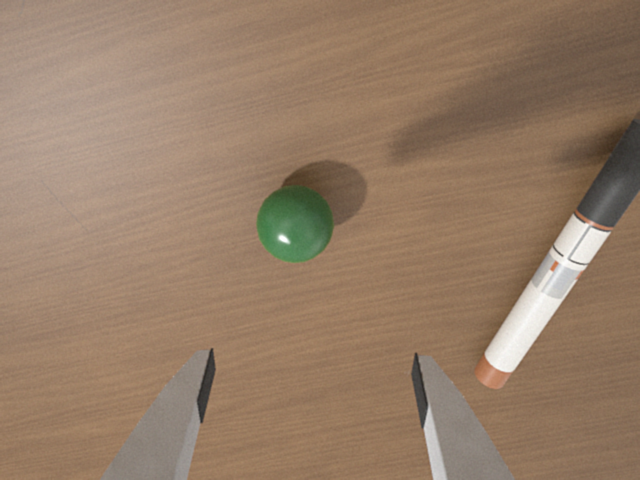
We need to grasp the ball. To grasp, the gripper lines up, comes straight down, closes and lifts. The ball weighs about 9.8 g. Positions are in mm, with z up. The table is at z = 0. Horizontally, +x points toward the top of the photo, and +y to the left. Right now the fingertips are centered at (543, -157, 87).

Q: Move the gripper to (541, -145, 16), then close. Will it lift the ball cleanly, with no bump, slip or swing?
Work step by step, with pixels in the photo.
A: Open fingertips: (217, 233) and (355, 236)
Their height above the table: 16 mm
Way in: clear.
The fingers overlap it by 16 mm from their tips.
Width at the pads: 31 mm
Once gripped, the pads press on it about 10° from head-on.
Weight: about 9.8 g
Center of mass: (295, 224), 5 mm horizontally from the middle of where it's gripped
The pads can hold that.
Answer: Yes.
